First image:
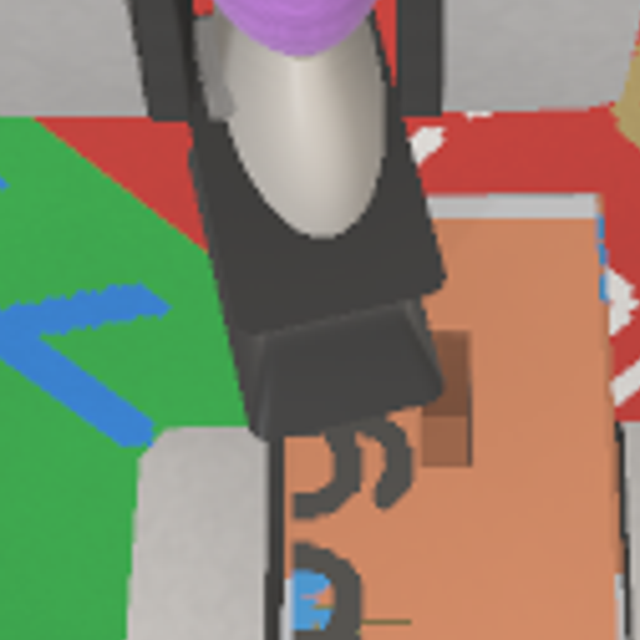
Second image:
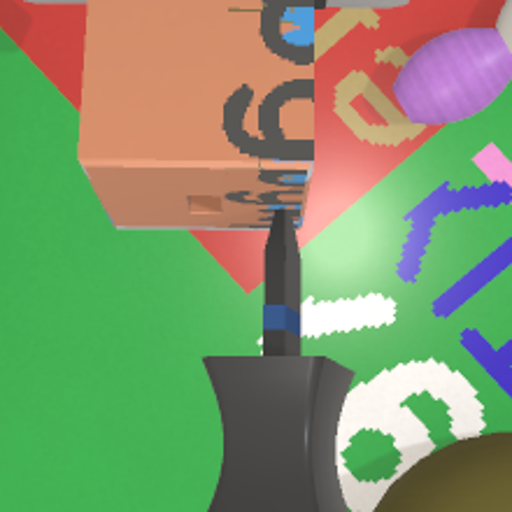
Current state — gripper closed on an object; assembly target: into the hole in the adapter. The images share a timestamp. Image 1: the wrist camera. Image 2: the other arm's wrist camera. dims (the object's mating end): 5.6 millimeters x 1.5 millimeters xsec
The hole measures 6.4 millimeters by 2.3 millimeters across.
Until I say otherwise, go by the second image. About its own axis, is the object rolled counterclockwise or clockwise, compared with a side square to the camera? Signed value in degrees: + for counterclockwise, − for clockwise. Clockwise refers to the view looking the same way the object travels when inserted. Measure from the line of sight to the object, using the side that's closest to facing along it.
12
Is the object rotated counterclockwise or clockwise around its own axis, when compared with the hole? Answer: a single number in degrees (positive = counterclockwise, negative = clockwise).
13
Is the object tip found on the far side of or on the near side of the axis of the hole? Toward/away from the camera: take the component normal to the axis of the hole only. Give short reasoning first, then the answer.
The second image: tip at (283,212), hole at (204,205)
The first image: tip at (320,367), hole at (446,395)
Let g be the gap along the axis, d the offset away from the second image's camera, and s the offset to the right in the second image
s ≈ 5.6 mm
In the second image it looks 0.4 mm out along the axis: 0.98 g + 0.19 d - 0.01 s = 0.4
In the first image it looks 1.1 mm out along the axis: 0.38 g + 0.93 d - 0.02 s = 1.1
Solving: g = 0.2 mm, d = 1.2 mm
Answer: far side
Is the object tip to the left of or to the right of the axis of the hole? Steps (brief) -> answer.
Tip at (283,212), hole at (204,205)
Gap along the axis ≈ 0.1 mm
Pushed straight in, it lands at (283,210)
Its miss has a component of 79.1 px right
Scale that way ≈ 14.09 px/mm
Offset = 79.1 / 14.09 = 5.6 mm
Answer: right
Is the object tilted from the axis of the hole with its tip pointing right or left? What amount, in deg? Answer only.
0 degrees
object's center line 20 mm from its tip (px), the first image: (305,167)
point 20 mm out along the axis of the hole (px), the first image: (449,198)
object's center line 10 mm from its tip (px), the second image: (282,357)
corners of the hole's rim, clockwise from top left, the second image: (186,196), (219,196), (221,214), (190,213)
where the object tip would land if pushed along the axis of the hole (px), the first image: (320,369)
